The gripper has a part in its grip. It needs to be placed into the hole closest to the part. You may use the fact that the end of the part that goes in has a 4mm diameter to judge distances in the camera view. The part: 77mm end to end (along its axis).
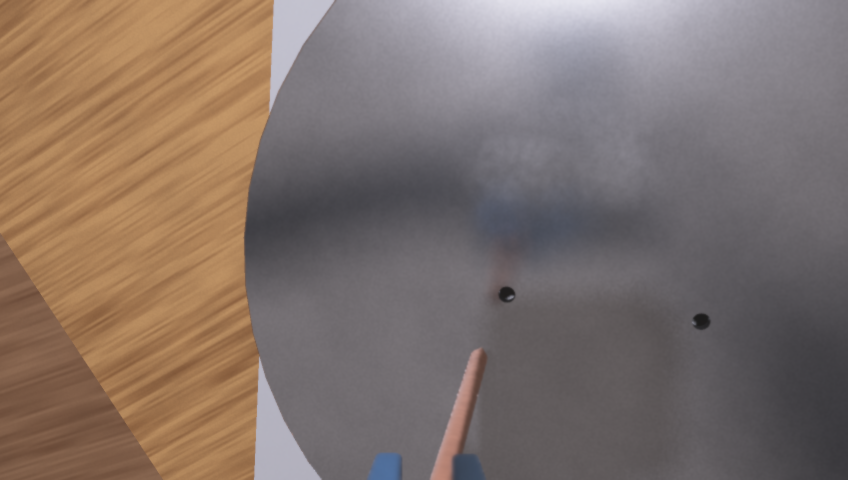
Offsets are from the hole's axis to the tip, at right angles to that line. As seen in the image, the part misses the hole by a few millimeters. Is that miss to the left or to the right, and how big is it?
To the left, 2 mm

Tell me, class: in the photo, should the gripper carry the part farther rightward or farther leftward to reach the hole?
It should carry it farther rightward.

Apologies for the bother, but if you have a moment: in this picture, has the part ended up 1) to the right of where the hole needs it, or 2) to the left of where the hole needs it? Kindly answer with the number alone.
2

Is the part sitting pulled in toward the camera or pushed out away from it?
Pushed out away from the camera, 9 mm.

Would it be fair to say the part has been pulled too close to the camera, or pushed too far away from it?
pushed

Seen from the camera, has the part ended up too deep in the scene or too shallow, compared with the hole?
Too deep
